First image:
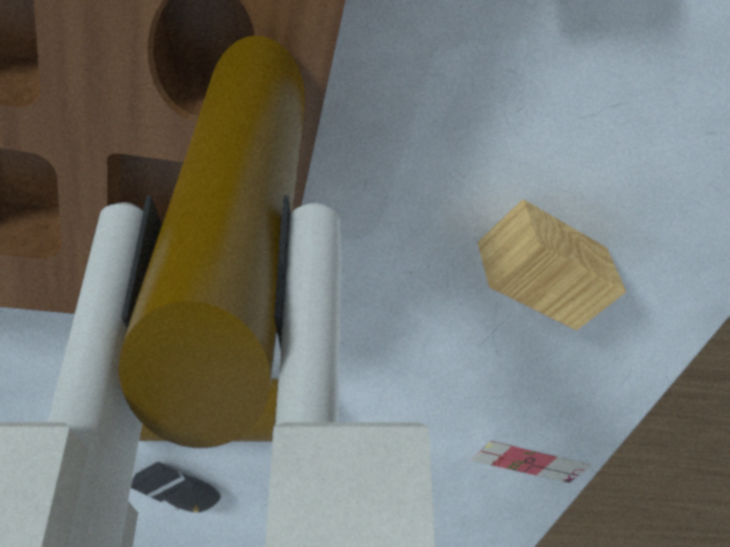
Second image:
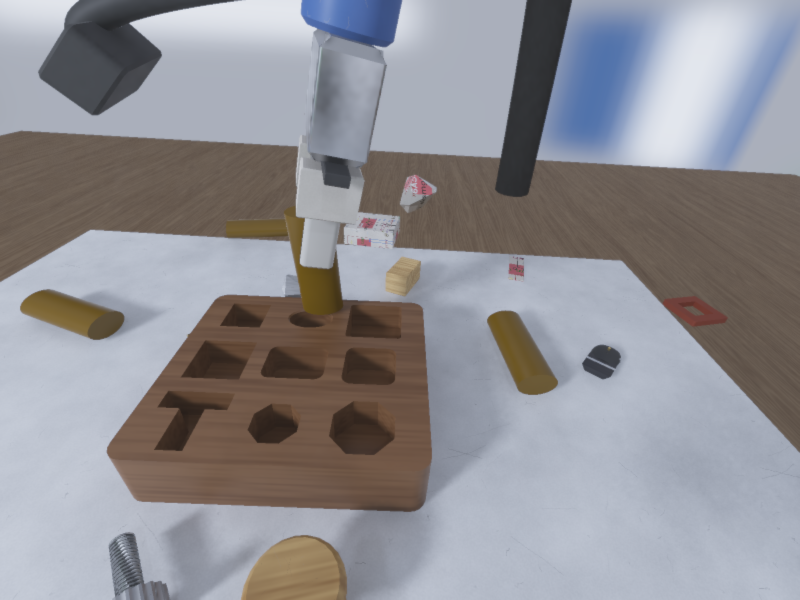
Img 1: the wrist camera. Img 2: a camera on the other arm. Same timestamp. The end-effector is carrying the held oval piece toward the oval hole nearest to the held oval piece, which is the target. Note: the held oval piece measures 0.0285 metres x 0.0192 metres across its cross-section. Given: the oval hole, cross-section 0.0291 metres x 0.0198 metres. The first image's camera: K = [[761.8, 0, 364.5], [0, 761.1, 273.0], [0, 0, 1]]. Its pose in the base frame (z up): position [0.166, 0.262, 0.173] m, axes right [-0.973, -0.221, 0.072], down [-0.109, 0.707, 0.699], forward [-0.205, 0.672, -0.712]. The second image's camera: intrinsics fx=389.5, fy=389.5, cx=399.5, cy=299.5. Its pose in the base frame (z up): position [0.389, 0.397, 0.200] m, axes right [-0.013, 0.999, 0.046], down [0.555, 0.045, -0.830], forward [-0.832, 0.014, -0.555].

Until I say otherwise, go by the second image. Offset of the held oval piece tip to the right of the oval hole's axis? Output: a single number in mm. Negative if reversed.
9
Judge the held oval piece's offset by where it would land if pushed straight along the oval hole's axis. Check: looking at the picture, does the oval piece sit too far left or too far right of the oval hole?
Too far right
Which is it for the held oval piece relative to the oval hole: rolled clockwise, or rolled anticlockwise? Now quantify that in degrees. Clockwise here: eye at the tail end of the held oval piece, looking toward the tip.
3.1 deg anticlockwise
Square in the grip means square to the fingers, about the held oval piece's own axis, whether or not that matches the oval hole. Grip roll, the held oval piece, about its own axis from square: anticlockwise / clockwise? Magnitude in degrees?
9.6 deg clockwise
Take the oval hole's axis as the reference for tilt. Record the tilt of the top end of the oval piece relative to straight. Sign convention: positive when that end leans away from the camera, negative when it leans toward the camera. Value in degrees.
-4.1°
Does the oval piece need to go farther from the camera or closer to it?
Closer to the camera, by 9 mm.
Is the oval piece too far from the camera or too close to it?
Too far from the camera, by 9 mm.
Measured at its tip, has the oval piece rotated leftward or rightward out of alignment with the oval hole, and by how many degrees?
Rightward, 3.8°
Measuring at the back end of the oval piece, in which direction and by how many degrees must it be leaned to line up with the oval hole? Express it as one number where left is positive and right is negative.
-3.8°
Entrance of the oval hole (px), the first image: [204, 56]
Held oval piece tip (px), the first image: [257, 102]
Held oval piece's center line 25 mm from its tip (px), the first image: [241, 171]
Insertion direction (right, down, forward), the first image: [-0.07, -0.70, 0.71]
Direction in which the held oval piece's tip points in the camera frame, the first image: [0.00, -0.65, 0.76]
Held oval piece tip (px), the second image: [323, 306]
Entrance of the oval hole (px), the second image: [310, 318]
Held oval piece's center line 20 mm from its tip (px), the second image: [319, 283]
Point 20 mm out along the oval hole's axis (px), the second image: [308, 293]
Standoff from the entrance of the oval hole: 3 mm
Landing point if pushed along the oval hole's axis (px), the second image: [323, 309]
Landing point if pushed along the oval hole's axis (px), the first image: [257, 95]
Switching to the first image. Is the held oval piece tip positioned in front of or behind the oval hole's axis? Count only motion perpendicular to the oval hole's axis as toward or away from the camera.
Behind
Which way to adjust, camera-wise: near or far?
Near.
